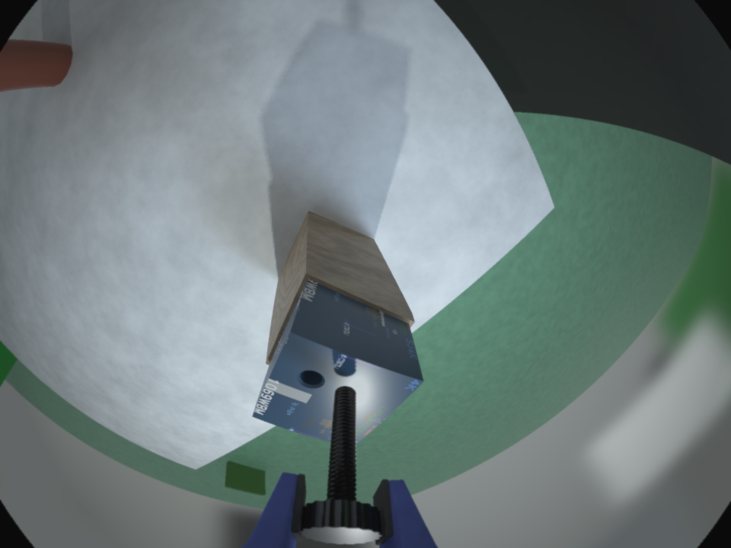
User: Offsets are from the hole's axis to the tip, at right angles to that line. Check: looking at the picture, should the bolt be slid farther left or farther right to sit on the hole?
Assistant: Farther left
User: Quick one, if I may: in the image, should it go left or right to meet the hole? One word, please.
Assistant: left
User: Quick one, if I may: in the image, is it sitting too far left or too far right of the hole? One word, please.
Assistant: right
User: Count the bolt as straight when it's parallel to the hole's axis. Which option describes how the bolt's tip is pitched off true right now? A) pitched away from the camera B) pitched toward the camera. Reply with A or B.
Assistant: A
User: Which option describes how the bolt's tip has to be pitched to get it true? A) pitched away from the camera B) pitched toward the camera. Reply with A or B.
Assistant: B
